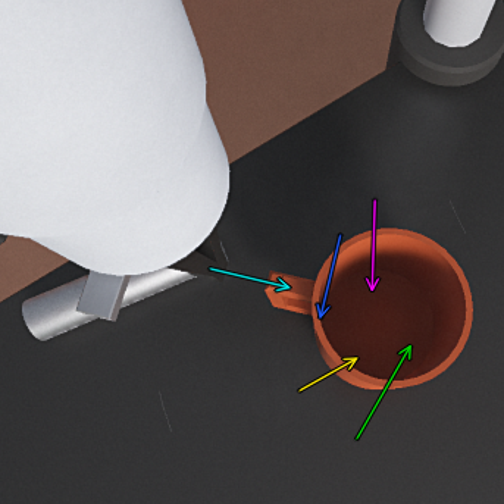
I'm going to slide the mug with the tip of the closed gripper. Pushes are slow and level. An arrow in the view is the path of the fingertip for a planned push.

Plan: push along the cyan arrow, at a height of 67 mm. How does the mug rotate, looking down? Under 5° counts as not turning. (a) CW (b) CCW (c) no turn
c
